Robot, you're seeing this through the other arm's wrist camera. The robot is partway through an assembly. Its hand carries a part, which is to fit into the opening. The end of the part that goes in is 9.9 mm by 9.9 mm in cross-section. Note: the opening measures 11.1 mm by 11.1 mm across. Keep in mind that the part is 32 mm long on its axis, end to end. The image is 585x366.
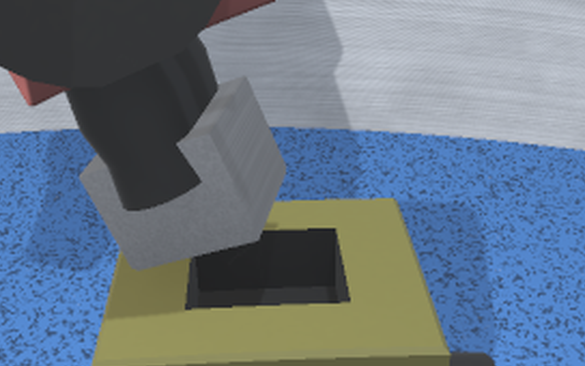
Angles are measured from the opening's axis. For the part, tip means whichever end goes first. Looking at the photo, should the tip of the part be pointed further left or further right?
It should be pointed further left.

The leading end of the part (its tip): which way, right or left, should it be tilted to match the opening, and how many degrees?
Left, 20°

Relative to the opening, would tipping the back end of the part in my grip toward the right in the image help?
Yes

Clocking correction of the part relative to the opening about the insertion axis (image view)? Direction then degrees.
CCW 14 deg

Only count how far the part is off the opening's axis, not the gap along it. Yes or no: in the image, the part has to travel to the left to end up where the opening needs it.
No

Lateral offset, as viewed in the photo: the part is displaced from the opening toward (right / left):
Left

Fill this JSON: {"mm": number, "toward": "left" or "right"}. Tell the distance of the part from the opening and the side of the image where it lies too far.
{"mm": 3.5, "toward": "left"}

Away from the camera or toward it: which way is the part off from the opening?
away
